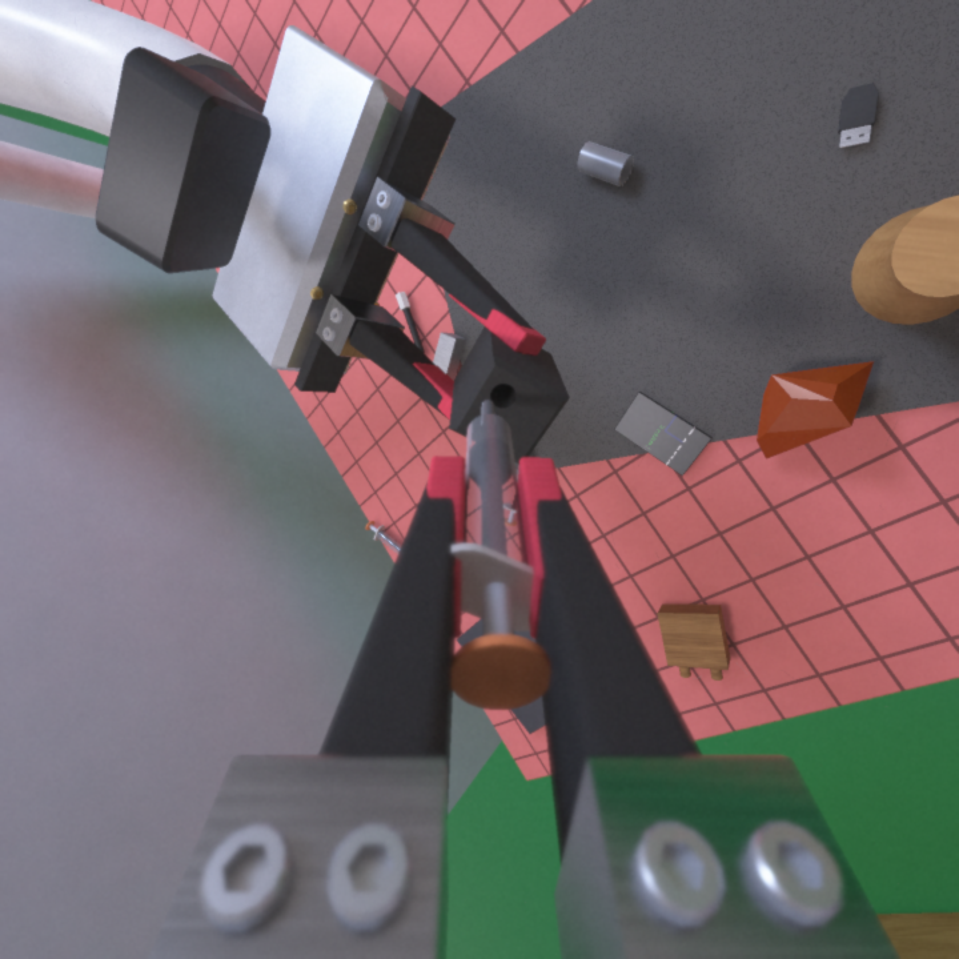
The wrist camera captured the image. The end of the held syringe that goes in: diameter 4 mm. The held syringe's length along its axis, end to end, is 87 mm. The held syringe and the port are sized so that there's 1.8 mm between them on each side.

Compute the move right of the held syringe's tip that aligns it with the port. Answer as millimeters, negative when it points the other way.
+4.6
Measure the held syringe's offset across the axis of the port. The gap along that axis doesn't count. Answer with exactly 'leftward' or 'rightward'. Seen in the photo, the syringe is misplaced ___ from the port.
leftward
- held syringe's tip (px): (487, 405)
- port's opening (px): (503, 396)
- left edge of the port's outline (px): (490, 397)
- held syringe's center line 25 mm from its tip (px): (489, 447)
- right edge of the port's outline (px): (516, 394)
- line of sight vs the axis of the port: 22°
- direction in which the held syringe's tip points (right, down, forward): [-0.02, -0.52, 0.85]
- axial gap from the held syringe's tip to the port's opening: 6.2 mm
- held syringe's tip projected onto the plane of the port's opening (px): (487, 396)
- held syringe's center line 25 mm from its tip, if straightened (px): (489, 447)
